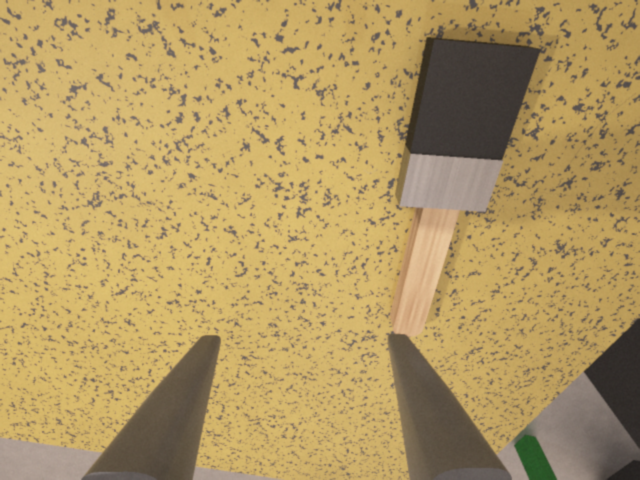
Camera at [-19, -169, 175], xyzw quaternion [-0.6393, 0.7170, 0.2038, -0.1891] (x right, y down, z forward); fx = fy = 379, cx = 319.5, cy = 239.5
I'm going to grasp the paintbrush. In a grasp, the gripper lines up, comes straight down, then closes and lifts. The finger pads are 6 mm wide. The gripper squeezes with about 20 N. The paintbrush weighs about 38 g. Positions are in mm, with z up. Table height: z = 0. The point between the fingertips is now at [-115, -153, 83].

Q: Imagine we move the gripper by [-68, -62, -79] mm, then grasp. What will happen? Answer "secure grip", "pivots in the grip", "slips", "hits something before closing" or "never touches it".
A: secure grip
